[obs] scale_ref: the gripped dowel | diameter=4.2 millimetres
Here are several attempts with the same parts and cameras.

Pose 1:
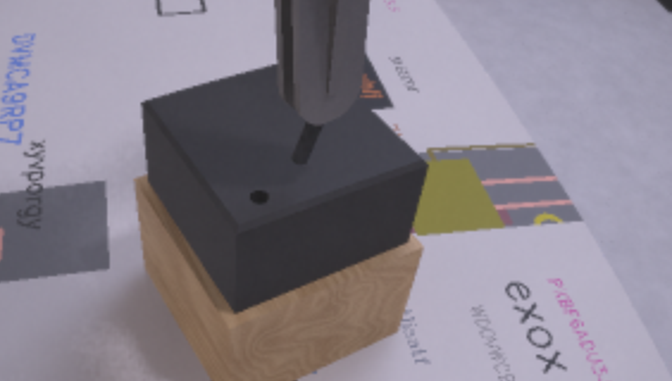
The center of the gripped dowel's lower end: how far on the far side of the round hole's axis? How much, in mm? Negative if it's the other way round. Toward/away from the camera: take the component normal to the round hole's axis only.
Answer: +6.4

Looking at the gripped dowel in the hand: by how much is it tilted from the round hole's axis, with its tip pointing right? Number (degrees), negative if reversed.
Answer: -16
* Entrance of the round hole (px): (259, 197)
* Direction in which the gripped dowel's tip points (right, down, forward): [-0.35, 0.73, 0.59]
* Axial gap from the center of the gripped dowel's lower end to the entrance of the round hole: 7.0 mm

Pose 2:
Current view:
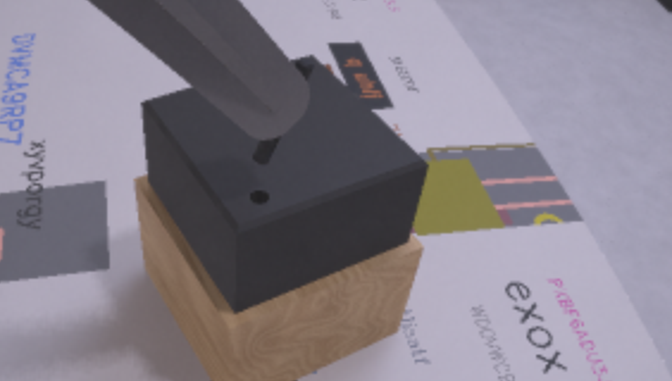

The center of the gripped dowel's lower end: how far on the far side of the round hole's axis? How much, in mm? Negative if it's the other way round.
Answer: +4.0

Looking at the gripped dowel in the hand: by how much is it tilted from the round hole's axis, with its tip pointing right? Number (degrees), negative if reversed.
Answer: -18
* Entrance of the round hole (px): (259, 197)
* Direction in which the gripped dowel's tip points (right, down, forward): [-0.38, 0.66, 0.65]
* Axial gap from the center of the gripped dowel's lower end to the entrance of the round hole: 8.3 mm

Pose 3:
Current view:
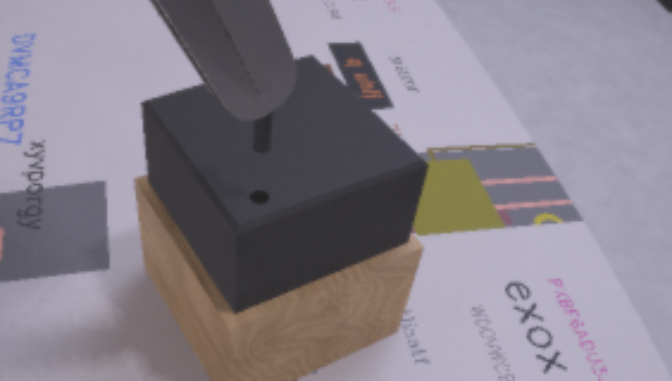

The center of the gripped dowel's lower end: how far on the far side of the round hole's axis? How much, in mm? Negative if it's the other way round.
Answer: +0.2

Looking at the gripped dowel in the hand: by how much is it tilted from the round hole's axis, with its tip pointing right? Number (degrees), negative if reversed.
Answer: 0
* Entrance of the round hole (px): (259, 197)
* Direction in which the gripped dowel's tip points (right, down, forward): [-0.07, 0.62, 0.78]
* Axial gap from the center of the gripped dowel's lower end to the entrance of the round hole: 15.2 mm
